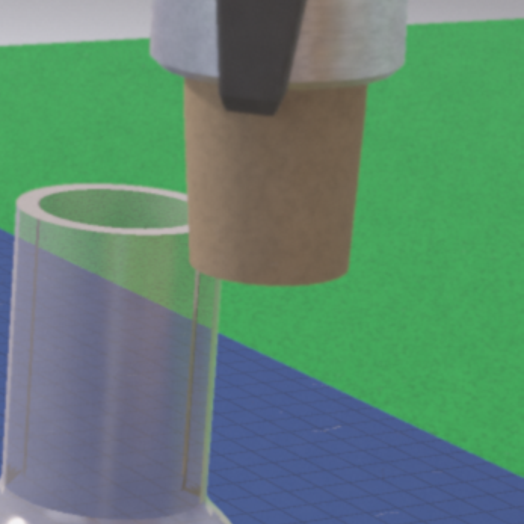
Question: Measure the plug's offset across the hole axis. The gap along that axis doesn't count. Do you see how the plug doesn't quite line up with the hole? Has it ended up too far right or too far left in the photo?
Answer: It's ended up too far right.

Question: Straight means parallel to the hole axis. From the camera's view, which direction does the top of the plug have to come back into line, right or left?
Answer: Right

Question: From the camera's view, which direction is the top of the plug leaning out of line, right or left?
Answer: Left

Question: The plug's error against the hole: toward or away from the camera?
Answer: Toward
